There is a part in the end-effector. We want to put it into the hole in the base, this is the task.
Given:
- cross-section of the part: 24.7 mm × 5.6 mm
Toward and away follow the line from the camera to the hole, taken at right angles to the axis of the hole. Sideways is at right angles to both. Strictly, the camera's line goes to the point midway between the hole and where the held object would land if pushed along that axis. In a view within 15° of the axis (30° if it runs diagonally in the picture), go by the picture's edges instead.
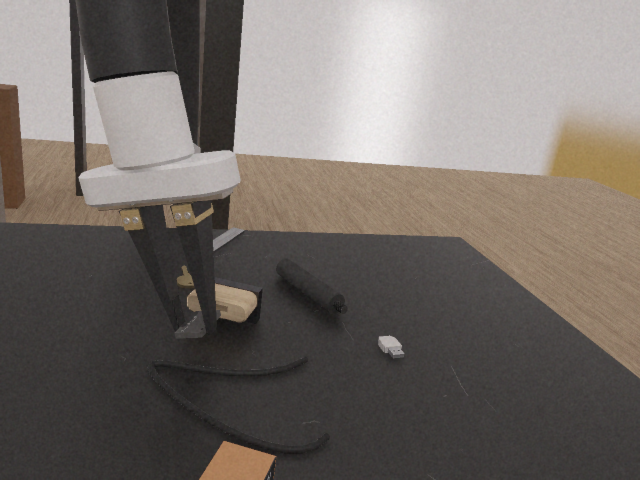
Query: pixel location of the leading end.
[208, 313]
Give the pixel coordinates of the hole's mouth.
[215, 306]
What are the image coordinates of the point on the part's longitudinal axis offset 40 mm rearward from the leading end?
[189, 333]
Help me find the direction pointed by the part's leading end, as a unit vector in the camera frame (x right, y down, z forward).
[0.21, -0.32, 0.92]
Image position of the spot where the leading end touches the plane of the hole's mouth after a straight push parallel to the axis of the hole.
[216, 304]
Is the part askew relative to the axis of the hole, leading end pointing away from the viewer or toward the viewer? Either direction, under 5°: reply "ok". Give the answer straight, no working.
ok
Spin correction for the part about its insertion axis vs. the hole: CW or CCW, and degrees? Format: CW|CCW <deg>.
CW 16
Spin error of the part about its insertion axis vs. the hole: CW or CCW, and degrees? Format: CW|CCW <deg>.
CCW 16
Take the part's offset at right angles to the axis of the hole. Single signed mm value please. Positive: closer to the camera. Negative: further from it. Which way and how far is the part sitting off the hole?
2
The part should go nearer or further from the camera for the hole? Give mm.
Further, 2 mm.
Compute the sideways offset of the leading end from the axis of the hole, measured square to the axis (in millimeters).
2 mm
